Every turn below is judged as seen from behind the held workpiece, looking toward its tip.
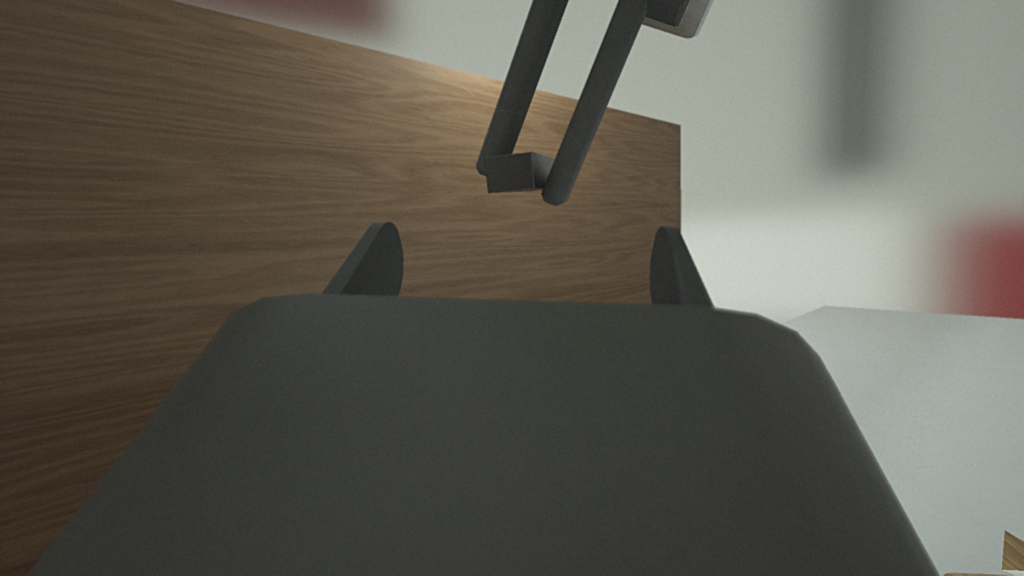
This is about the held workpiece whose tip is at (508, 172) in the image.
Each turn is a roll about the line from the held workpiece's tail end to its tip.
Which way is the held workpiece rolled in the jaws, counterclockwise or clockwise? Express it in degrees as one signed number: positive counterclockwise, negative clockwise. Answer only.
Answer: -27.6
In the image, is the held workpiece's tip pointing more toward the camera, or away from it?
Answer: toward
